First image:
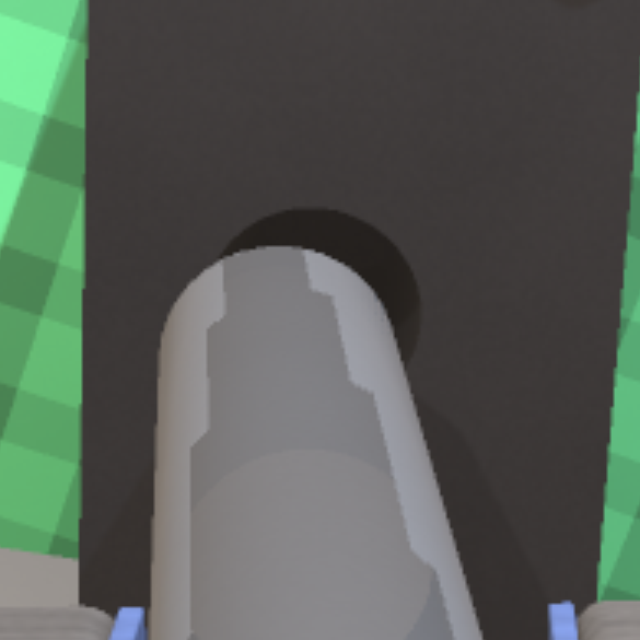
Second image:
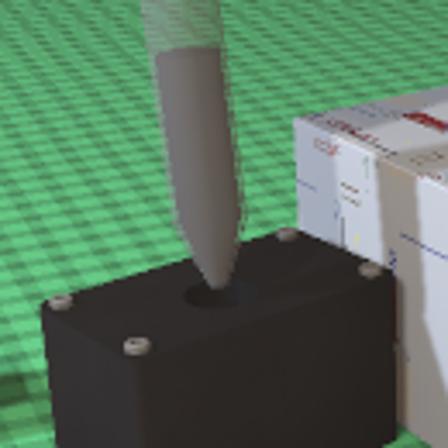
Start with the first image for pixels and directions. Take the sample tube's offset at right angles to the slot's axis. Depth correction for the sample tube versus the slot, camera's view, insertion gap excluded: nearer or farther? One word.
farther

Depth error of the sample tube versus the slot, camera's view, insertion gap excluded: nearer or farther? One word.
nearer

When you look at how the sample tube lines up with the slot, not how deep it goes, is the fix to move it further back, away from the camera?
Yes

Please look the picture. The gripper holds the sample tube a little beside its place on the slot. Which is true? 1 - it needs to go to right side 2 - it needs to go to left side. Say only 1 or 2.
1

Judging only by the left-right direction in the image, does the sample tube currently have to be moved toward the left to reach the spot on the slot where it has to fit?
No

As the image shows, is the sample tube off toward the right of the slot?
No

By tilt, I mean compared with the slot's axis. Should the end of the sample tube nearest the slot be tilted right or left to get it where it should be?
right

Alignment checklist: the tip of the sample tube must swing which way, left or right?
right
